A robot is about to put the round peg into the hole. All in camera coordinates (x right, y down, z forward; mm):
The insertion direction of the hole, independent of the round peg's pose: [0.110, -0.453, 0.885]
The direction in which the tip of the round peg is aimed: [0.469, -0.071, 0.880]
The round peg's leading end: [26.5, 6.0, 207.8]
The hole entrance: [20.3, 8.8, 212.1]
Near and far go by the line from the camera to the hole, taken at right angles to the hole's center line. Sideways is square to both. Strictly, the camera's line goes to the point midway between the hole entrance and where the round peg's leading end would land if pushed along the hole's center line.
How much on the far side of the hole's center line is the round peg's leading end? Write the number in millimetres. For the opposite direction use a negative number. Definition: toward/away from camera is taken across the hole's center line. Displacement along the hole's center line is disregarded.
-4.2
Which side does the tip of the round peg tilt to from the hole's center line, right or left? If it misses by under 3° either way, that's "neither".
Right
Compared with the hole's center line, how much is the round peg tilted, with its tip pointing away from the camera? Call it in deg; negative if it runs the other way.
22.1
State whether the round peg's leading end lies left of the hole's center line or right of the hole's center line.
Right
